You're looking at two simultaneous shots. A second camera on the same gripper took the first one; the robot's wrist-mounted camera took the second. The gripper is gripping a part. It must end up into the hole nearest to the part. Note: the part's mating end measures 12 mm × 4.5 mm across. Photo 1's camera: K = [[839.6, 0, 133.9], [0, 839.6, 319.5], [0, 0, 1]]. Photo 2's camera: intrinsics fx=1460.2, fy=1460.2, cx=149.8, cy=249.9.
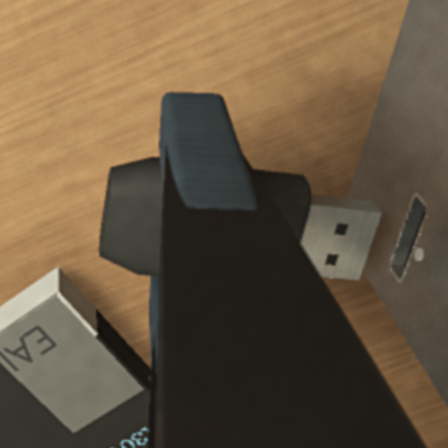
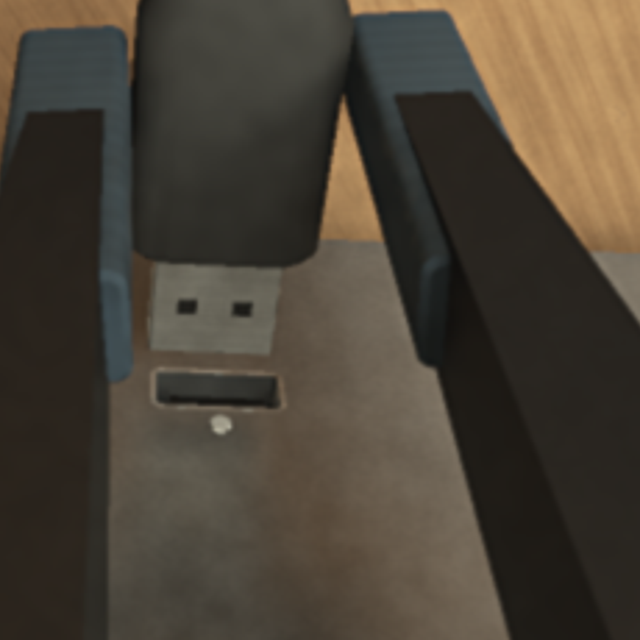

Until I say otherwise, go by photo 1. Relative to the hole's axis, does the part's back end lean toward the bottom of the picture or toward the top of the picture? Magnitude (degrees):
0°
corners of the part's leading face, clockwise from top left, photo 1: (374, 200), (383, 213), (360, 281), (351, 268)
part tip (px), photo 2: (208, 339)
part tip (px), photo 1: (366, 241)
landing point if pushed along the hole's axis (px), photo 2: (202, 387)
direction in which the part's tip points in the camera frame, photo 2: [-0.07, 0.81, 0.58]
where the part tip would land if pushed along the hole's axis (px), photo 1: (404, 245)
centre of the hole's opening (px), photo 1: (408, 238)
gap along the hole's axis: 6.2 mm
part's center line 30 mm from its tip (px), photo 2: (238, 71)
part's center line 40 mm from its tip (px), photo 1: (115, 213)

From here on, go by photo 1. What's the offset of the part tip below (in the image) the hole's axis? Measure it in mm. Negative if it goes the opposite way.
1.2

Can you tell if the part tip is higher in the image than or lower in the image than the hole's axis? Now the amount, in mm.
lower, 1.2 mm

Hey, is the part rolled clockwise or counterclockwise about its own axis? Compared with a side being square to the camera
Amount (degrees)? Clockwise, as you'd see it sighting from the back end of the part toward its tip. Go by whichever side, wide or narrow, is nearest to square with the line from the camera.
clockwise, 25°
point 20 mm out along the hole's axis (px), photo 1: (285, 224)
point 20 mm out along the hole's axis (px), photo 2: (237, 227)
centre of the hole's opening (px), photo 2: (217, 389)

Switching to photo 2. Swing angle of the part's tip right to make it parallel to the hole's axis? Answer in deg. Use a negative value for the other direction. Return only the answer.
0
